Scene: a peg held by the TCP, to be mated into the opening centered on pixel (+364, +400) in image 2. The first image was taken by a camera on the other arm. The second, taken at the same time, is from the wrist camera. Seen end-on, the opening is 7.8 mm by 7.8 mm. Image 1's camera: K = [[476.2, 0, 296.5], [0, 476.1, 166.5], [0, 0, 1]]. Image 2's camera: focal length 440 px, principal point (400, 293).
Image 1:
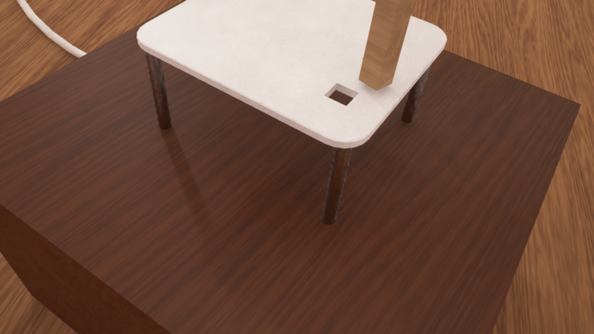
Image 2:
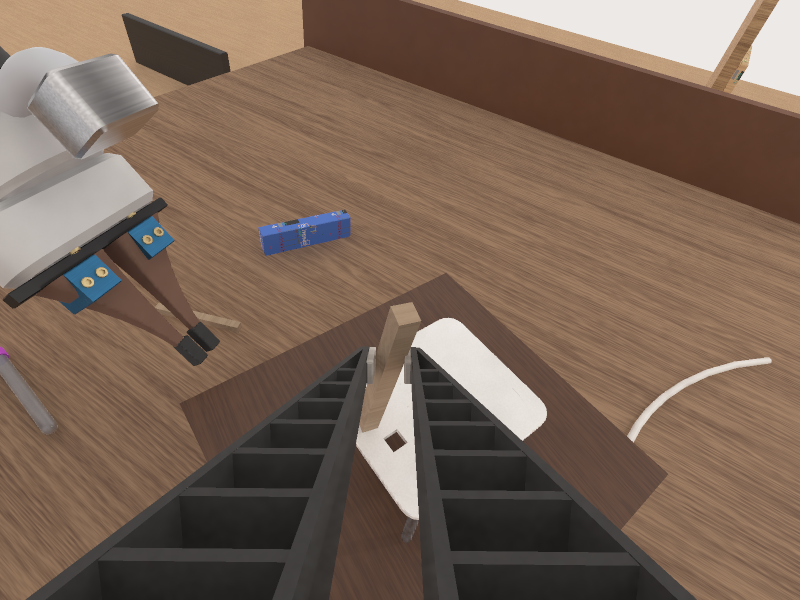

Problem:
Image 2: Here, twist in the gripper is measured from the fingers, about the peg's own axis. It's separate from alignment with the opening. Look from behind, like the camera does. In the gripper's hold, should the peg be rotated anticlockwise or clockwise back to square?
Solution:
It should be rotated clockwise by 22 degrees.
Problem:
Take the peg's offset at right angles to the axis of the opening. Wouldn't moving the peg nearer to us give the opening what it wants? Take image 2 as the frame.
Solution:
No
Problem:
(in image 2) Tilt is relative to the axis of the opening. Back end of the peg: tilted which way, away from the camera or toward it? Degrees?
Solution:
Toward the camera, 4°
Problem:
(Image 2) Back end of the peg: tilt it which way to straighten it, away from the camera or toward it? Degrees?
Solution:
Away from the camera, 4°
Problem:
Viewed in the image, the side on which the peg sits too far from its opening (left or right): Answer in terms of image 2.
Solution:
Right
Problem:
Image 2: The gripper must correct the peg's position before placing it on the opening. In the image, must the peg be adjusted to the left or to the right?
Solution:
To the left
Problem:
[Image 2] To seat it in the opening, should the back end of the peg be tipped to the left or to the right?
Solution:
left
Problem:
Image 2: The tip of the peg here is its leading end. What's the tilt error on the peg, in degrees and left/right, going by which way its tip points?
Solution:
6° left
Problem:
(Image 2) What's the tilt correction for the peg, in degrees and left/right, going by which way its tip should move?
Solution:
6° right
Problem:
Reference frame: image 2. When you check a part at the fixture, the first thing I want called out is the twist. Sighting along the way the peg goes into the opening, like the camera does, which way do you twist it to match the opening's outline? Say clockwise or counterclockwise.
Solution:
counterclockwise
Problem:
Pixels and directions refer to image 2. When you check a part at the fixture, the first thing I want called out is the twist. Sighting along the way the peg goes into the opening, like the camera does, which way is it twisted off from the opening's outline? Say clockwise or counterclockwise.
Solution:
clockwise
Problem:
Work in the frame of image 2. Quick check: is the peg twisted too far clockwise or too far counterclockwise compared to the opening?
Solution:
clockwise
